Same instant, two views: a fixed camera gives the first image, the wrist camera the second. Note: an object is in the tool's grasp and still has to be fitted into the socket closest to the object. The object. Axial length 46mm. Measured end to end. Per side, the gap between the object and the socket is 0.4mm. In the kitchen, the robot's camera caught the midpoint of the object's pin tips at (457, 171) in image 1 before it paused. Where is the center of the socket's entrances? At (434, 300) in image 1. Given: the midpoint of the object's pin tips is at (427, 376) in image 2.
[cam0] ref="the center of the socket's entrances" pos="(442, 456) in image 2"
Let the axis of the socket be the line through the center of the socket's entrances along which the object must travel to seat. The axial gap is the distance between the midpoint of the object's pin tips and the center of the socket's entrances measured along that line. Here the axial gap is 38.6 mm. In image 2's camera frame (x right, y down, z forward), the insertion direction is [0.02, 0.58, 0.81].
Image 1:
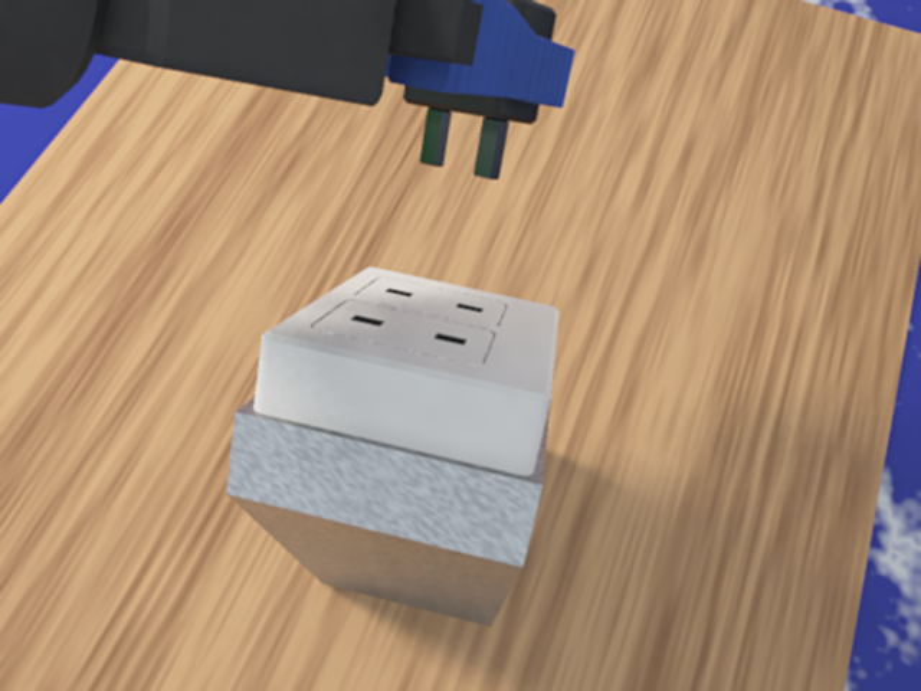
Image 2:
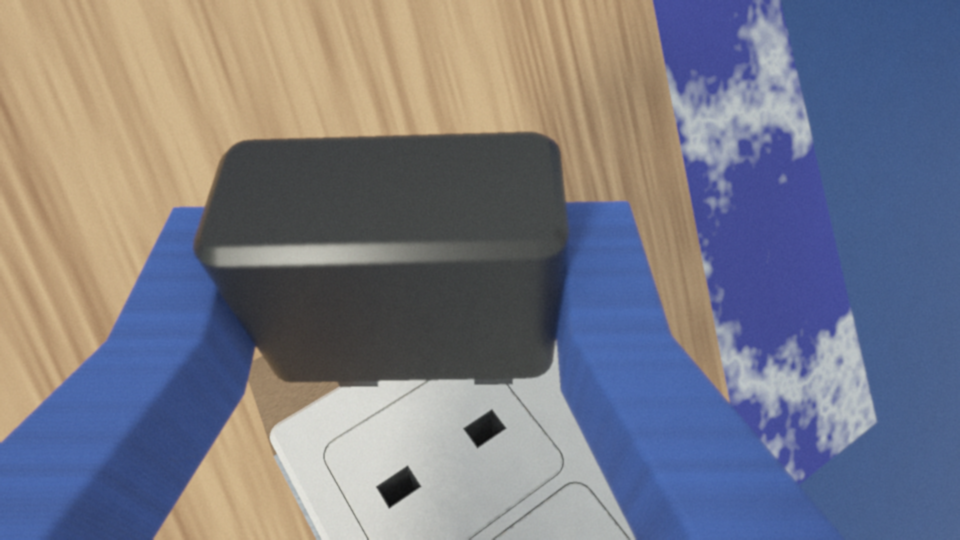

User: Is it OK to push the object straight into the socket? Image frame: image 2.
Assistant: No. Roll the object 34.8° counterclockwise, as seen from its back end. Then slide it straight in.
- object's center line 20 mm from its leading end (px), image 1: (469, 99)
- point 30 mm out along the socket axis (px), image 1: (452, 201)
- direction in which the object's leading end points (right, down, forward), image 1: [-0.17, 0.95, 0.28]
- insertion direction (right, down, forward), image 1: [-0.18, 0.94, 0.29]
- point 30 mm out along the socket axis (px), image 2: (431, 398)
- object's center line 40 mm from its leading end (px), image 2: (390, 221)
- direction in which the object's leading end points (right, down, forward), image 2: [0.04, 0.58, 0.82]
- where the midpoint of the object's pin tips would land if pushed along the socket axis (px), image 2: (442, 456)
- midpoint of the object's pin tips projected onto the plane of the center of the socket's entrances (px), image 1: (434, 300)
